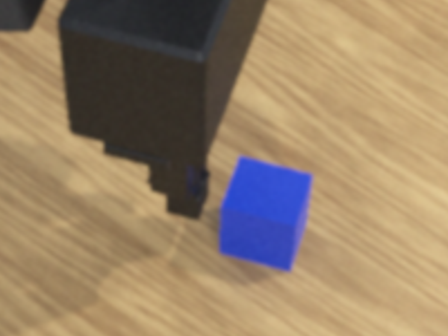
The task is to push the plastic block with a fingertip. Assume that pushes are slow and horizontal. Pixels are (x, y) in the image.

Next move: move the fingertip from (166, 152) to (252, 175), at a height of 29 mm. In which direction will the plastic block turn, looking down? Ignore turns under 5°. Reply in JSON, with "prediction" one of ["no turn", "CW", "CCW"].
{"prediction": "CW"}
